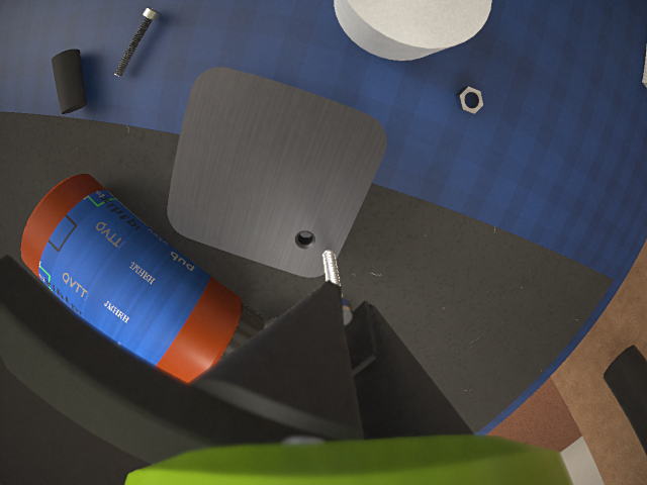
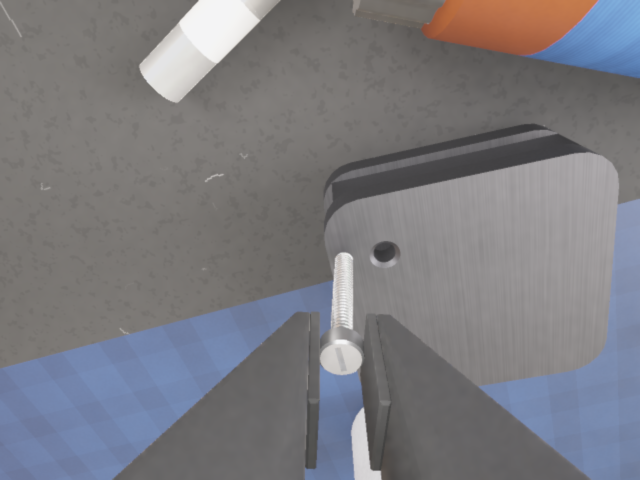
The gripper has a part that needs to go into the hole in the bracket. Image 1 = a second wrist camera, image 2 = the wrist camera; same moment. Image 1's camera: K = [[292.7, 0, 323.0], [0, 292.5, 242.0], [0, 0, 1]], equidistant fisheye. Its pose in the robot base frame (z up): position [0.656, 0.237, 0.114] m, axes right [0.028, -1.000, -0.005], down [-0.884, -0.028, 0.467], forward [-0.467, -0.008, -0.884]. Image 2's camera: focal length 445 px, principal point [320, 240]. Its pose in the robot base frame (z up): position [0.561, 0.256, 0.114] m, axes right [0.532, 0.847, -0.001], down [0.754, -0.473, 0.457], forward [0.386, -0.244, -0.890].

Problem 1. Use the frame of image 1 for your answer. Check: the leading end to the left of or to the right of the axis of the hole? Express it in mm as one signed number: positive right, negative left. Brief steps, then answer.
Leading end at [328, 254], hole at [305, 239]
Gap along the axis ≈ 1.4 mm
Pushed straight in, it lands at [328, 252]
Its miss has a component of 24.3 px right
Scale that way ≈ 2.93 px/mm
Offset = 24.3 / 2.93 = 8.3 mm
=> +8.3
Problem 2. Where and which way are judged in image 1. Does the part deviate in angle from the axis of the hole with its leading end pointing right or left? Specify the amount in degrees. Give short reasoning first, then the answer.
Leading end at [328, 254]
10 mm back along its center line: [331, 270]
If it were straight, that would be at [329, 270]
The difference has a component of 2.2 px right
At about 3.21 px/mm, that's 2.2 / 3.21 = 0.7 mm
Its back end leans asin(0.7 / 10) = 4° that way, so its leading end points left
=> 4° left
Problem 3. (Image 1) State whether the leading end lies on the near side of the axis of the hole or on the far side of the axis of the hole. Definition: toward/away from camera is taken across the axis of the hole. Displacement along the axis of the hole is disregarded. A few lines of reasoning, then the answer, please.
Image 1: leading end at [328, 254], hole at [305, 239]
Image 2: leading end at [343, 259], hole at [385, 254]
Let g be the gap along the axis, d the offset away from image 1's camera, and s the offset to the right in image 1
s ≈ 8.3 mm
In image 1 it looks 3.9 mm out along the axis: 0.46 g + 0.88 d - 0.08 s = 3.9
In image 2 it looks -1.2 mm out along the axis: 0.5 g - 0.84 d + 0.21 s = -1.2
Solving: g = 1.5 mm, d = 4.4 mm
=> Far side
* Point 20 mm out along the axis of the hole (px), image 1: [300, 272]
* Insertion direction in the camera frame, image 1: [0.01, -0.47, 0.88]
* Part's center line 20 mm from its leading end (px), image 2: [342, 315]
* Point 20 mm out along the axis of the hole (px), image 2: [398, 306]
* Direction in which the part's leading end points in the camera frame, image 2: [0.06, -0.48, 0.87]
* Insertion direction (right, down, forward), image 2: [0.00, -0.46, 0.89]
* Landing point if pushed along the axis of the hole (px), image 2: [343, 256]
